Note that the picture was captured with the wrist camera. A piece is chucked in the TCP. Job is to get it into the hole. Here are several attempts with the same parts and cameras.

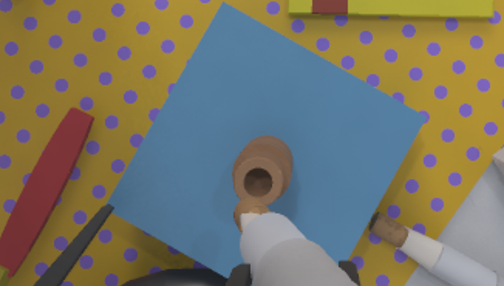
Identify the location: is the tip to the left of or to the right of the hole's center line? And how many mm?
0.2 mm right

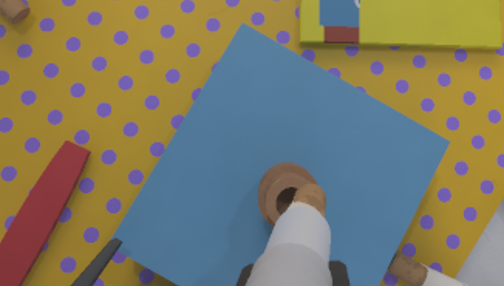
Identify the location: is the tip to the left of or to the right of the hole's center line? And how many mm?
4.4 mm right

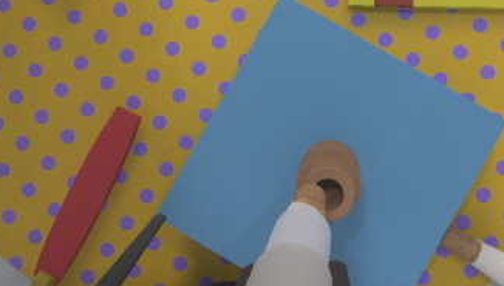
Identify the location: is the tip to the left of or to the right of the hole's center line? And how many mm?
4.6 mm left

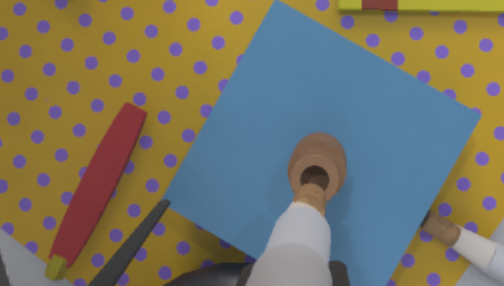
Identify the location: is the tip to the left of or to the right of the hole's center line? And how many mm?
0.0 mm
